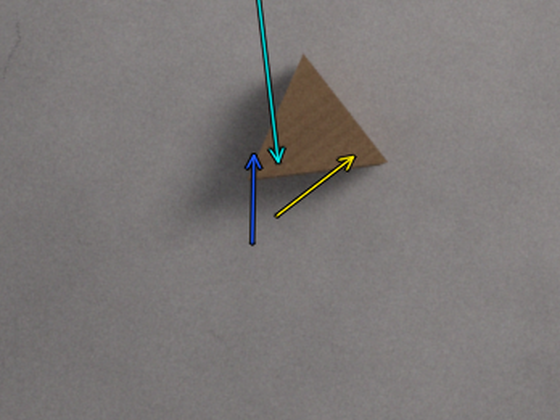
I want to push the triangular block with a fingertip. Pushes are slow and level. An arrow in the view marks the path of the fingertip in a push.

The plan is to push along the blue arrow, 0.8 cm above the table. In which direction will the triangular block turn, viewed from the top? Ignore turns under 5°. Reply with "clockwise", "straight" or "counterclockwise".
clockwise
